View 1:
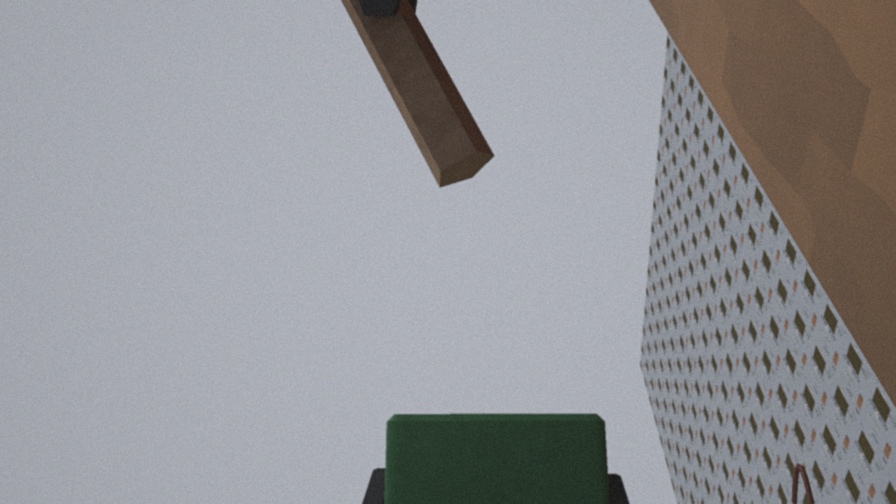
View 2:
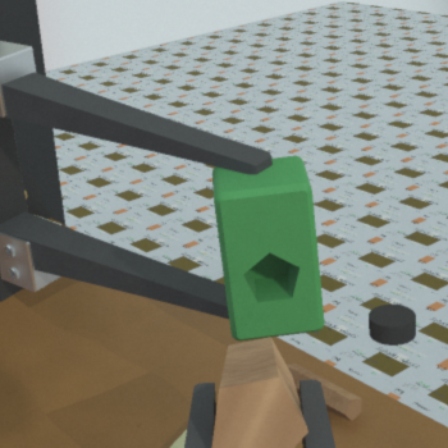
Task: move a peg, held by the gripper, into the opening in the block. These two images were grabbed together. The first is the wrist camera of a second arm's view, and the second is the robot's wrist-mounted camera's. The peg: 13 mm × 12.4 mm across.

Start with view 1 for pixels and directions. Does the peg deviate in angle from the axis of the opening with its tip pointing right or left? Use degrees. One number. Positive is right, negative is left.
26
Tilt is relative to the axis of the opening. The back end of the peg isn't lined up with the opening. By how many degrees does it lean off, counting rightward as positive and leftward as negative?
-26°
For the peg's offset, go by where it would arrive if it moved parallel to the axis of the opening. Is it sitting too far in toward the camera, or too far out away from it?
Too far in toward the camera
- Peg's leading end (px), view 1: (464, 169)
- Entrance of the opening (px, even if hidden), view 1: (511, 418)
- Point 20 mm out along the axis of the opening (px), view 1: (508, 315)
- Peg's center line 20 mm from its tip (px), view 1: (421, 89)
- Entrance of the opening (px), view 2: (272, 279)
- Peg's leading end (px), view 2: (255, 371)
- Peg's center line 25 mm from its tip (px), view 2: (256, 393)
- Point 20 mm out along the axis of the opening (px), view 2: (280, 324)
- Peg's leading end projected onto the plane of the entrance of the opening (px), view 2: (241, 250)
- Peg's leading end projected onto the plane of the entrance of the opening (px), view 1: (466, 415)
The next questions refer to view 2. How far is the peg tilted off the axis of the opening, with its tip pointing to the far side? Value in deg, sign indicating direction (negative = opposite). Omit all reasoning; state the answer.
26
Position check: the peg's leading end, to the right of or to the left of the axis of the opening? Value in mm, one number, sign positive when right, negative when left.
-6.2
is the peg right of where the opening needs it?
no
